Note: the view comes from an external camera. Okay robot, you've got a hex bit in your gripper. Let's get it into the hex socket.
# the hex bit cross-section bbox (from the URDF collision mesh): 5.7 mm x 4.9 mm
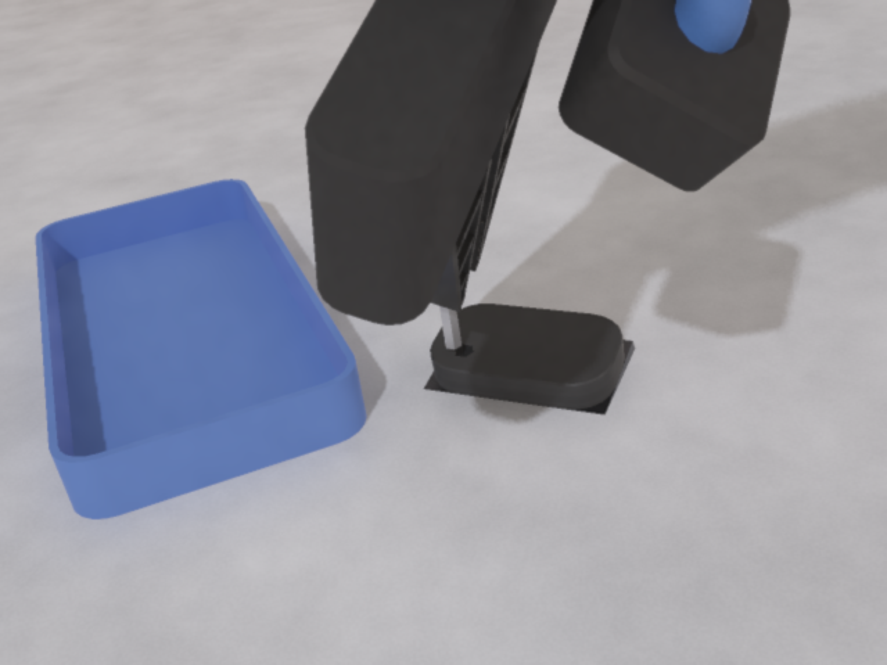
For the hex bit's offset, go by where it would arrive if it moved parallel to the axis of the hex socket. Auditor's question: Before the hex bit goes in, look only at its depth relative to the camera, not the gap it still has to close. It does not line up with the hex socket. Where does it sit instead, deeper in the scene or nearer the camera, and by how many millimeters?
Deeper in the scene, 1.6 mm

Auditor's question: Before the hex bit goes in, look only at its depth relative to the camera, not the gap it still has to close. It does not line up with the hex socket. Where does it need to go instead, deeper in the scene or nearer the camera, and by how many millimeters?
Nearer the camera, 1.6 mm

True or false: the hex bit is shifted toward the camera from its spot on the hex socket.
False

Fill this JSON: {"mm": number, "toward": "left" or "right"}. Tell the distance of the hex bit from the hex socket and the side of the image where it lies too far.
{"mm": 2.8, "toward": "left"}
